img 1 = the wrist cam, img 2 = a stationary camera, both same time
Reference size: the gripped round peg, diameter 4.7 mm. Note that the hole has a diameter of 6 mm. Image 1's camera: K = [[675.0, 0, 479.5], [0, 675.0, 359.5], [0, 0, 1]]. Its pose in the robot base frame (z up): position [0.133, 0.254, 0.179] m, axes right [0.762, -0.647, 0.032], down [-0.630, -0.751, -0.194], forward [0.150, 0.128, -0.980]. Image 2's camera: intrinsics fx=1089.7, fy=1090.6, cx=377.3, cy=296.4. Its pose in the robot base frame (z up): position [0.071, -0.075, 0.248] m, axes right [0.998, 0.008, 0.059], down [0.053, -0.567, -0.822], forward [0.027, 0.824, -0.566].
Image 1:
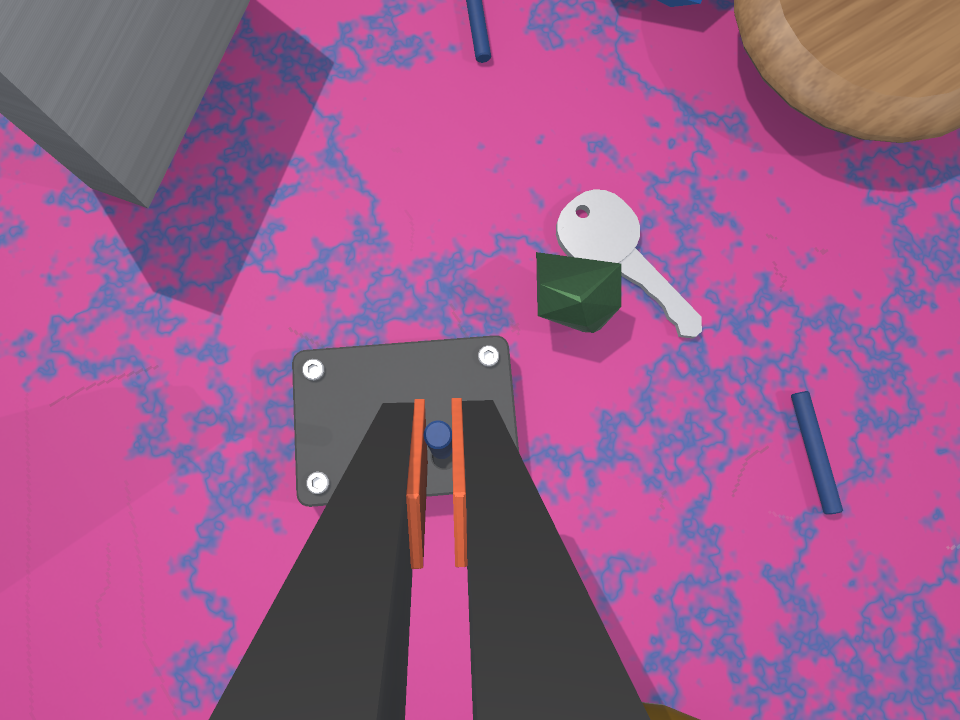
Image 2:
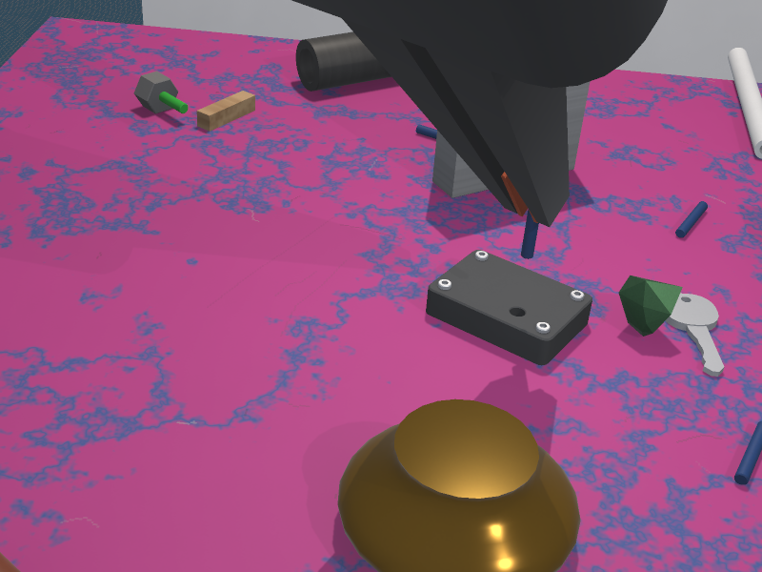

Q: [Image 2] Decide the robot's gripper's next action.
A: It's lined up and straight, so guide it straight in.
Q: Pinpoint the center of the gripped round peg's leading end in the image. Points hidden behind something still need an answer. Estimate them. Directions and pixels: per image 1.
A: (441, 448)
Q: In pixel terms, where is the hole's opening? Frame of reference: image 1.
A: (444, 456)
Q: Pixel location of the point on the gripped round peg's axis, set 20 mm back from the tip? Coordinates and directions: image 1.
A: (439, 440)
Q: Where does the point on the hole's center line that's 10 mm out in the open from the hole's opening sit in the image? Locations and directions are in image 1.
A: (443, 453)
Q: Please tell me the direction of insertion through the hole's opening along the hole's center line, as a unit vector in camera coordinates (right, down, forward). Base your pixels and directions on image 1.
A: [-0.03, 0.19, 0.98]
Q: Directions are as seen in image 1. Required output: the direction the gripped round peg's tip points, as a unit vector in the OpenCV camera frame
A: [-0.04, 0.20, 0.98]
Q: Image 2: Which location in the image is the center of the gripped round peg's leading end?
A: (526, 256)
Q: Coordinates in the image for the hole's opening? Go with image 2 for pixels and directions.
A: (517, 311)
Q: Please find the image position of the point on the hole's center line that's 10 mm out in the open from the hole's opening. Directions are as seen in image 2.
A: (521, 289)
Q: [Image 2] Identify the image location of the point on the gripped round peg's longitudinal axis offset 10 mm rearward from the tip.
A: (530, 232)
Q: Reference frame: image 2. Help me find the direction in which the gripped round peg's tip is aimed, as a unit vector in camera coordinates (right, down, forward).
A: [-0.06, 0.82, 0.57]
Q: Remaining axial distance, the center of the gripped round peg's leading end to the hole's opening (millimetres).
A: 24.7 mm
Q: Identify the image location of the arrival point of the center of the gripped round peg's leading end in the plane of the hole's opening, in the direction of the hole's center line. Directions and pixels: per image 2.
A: (518, 311)
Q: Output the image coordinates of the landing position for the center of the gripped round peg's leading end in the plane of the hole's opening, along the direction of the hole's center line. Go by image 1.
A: (444, 454)
